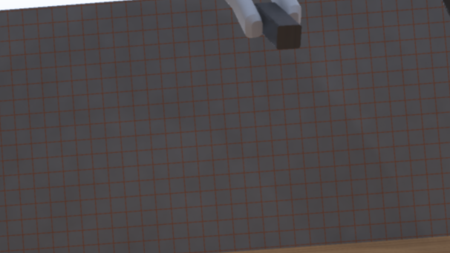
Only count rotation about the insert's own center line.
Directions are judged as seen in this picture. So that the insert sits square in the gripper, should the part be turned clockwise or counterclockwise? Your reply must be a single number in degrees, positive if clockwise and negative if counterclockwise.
-10
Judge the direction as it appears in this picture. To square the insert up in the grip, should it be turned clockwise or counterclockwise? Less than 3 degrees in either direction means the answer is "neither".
counterclockwise
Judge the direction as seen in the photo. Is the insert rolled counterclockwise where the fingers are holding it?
no
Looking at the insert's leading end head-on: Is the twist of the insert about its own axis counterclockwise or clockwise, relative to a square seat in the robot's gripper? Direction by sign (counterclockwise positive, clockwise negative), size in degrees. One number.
-10
